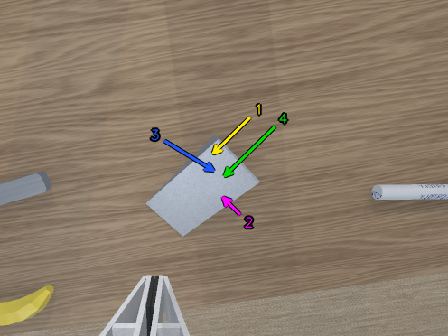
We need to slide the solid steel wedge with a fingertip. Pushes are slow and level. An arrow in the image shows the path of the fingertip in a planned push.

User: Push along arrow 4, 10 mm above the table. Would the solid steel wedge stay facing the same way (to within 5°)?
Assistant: No
